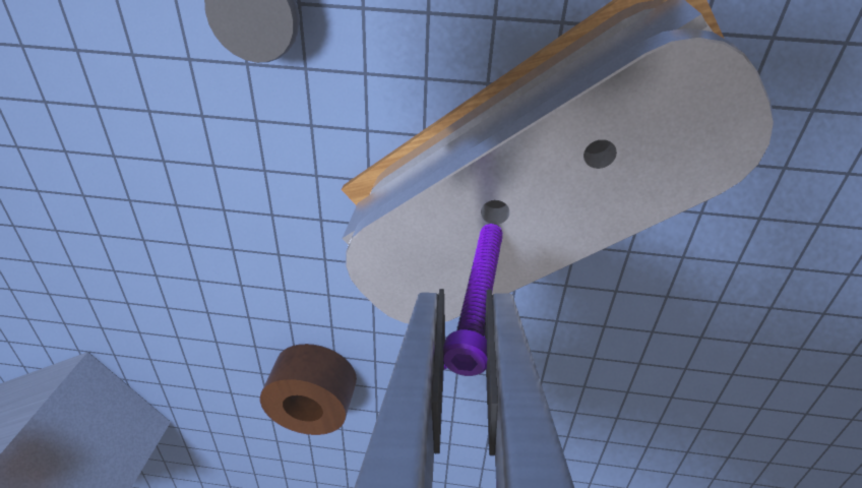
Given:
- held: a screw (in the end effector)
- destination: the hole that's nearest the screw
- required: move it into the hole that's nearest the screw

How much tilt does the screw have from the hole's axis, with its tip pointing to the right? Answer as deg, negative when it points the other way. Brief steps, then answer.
Tip at [491, 232]
30 mm back along its center line: [474, 314]
If it were straight, that would be at [487, 313]
The difference has a component of 13.3 px to the left
At about 4.73 px/mm, that's 13.3 / 4.73 = 2.8 mm
Its back end leans asin(2.8 / 30) = 5° that way, so its tip points to the right
Answer: 5
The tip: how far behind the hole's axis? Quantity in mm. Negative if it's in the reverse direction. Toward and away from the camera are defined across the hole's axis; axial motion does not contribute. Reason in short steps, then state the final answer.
Tip at [491, 232], hole at [495, 212]
Gap along the axis ≈ 0.4 mm
Pushed straight in, it lands at [491, 231]
Its miss has a component of 19.4 px away from the viewer
Scale that way ≈ 3.28 px/mm
Offset = 19.4 / 3.28 = 5.9 mm
Answer: 5.9
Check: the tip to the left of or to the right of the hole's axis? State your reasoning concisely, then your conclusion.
Tip at [491, 232], hole at [495, 212]
Gap along the axis ≈ 0.4 mm
Pushed straight in, it lands at [491, 231]
Its miss has a component of 2.6 px to the left
Scale that way ≈ 3.95 px/mm
Offset = 2.6 / 3.95 = 0.7 mm
Answer: left
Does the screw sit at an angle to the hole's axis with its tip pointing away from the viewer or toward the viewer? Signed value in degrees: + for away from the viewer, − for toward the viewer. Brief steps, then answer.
If it were straight, the screw would be seen about 35° from end-on
It's seen about 36° from end-on
Its back end leans 36 - 35 = 1° away from the viewer, so its tip points toward the viewer
Answer: -1
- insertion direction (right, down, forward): [0.12, -0.59, 0.80]
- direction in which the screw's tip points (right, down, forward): [0.21, -0.60, 0.77]
